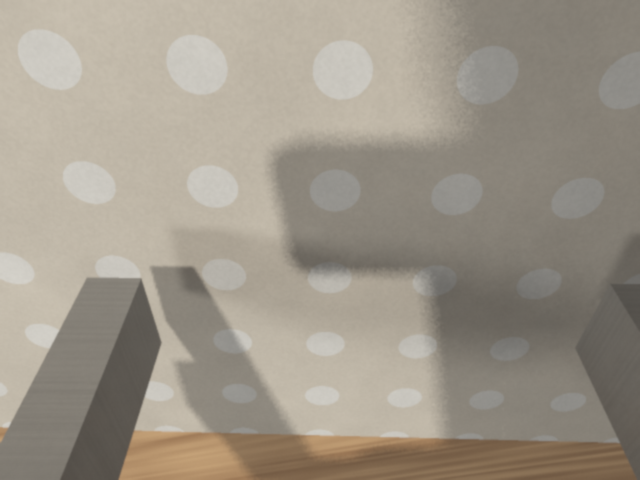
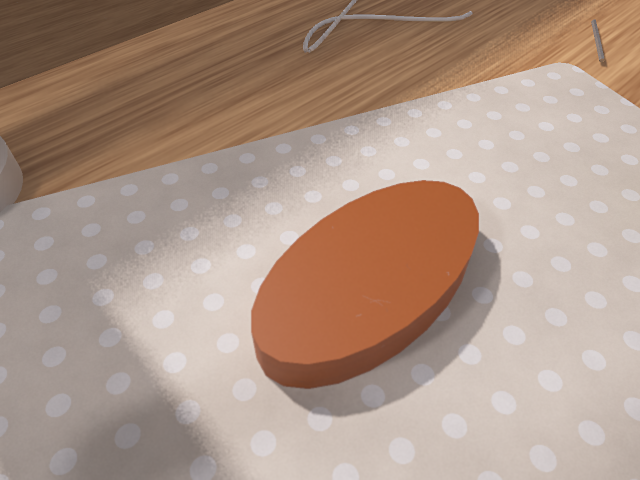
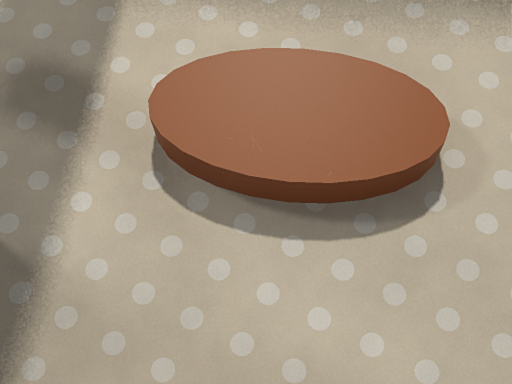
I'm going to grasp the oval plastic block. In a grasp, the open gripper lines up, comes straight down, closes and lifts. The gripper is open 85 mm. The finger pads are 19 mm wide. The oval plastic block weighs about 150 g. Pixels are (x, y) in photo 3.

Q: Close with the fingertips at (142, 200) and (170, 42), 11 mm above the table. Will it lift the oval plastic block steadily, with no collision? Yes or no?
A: No
